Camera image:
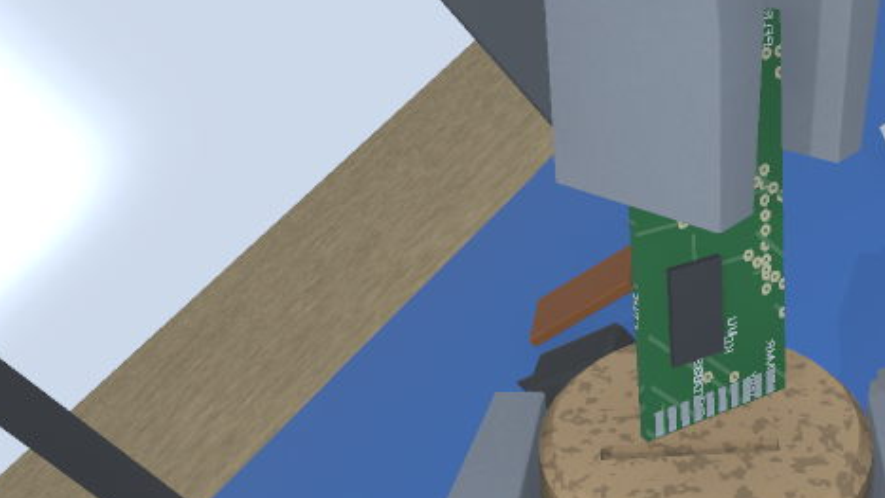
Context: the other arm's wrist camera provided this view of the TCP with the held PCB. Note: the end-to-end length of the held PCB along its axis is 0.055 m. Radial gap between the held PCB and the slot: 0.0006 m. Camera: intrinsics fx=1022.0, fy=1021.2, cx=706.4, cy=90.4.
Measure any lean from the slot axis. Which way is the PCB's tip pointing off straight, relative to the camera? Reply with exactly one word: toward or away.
toward

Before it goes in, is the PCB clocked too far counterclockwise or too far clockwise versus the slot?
counterclockwise

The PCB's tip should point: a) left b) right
a

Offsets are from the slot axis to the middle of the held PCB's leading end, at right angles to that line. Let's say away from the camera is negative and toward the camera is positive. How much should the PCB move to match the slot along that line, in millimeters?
+3.3 mm

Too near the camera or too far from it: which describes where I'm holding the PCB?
Too far from it.

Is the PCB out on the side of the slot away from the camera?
Yes

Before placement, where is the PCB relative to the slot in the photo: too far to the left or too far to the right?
It's too far to the right.

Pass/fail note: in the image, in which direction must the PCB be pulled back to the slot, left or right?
Left

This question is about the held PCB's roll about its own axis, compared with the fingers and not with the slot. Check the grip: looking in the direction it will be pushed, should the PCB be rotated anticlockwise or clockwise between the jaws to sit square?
It should be rotated anticlockwise between the jaws.
